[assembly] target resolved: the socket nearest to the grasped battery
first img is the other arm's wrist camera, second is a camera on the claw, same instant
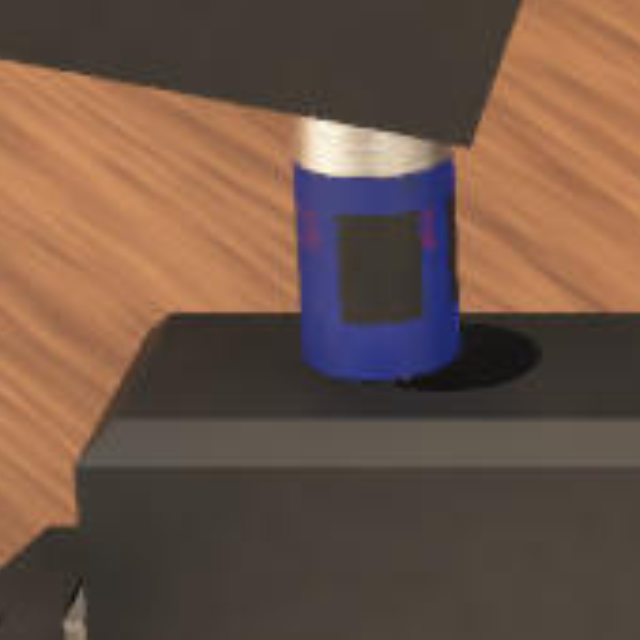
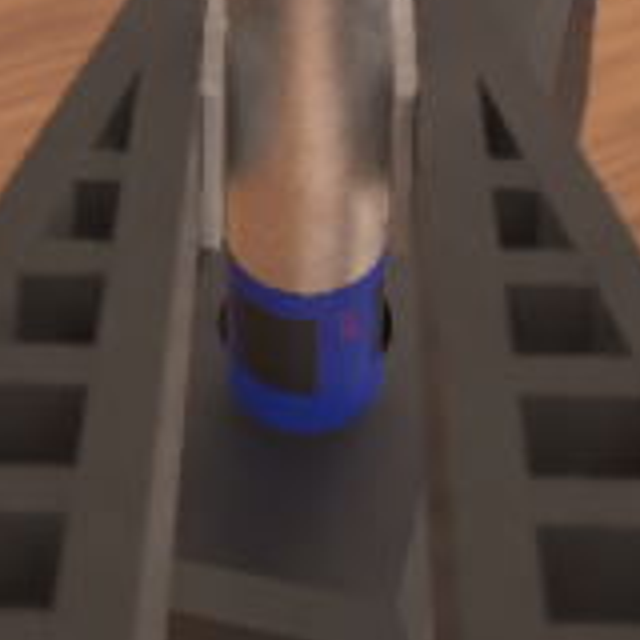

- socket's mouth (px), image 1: (451, 356)
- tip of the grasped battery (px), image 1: (382, 355)
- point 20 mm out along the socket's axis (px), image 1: (441, 71)
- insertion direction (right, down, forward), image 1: [0.00, 0.95, 0.30]
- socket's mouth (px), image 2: (305, 322)
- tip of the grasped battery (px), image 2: (303, 372)
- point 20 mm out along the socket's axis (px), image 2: (308, 121)
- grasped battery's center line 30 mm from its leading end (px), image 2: (309, 59)
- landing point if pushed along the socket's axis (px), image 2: (303, 376)
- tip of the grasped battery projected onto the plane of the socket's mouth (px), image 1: (382, 361)
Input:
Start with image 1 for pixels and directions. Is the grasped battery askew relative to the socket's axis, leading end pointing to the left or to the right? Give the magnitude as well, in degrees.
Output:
0°
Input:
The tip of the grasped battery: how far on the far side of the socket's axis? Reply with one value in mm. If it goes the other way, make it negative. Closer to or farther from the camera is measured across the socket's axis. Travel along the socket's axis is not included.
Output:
0
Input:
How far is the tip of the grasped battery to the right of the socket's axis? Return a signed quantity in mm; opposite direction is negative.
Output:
-5
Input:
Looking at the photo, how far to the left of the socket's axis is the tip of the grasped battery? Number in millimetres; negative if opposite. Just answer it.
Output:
5
